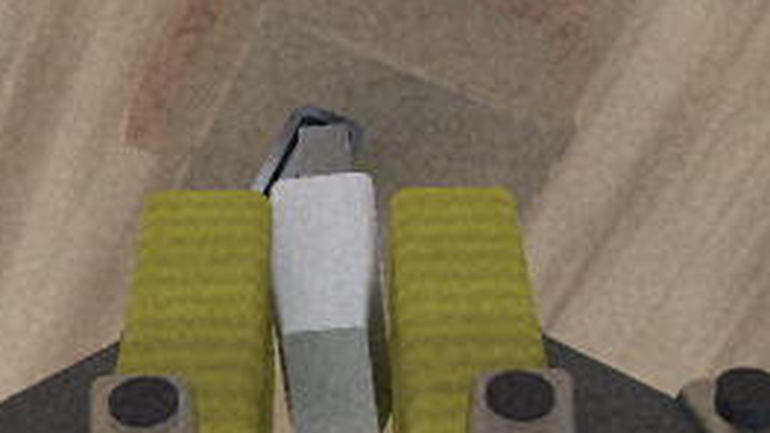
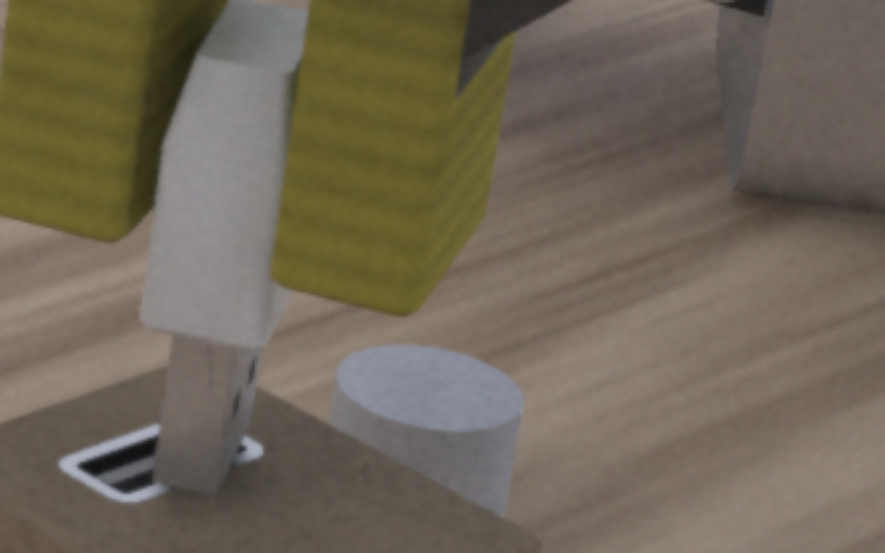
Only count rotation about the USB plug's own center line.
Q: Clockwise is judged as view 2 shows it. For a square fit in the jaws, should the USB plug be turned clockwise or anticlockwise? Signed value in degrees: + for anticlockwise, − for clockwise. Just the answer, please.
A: -6
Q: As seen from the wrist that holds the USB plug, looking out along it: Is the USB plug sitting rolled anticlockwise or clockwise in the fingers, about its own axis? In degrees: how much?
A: 6° anticlockwise
